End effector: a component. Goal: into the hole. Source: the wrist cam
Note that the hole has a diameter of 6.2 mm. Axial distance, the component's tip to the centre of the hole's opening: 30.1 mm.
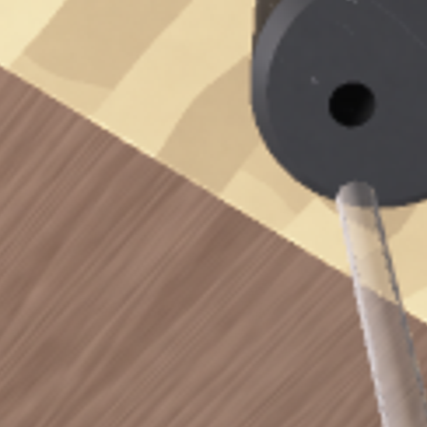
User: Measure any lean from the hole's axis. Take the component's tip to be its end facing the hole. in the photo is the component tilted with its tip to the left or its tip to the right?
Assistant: left

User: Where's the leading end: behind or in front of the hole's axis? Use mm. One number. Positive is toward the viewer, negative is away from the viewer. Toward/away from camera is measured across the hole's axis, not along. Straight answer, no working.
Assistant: 1.4

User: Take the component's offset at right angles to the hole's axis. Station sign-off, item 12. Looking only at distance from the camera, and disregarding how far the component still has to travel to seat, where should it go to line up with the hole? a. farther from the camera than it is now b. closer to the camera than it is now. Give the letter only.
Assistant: a
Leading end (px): [356, 199]
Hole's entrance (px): [352, 104]
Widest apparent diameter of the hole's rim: 48 px
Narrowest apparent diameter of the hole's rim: 45 px
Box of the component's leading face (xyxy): [336, 181, 375, 217]
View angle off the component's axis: 25°
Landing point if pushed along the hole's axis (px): [350, 94]
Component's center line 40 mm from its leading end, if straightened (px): [365, 384]
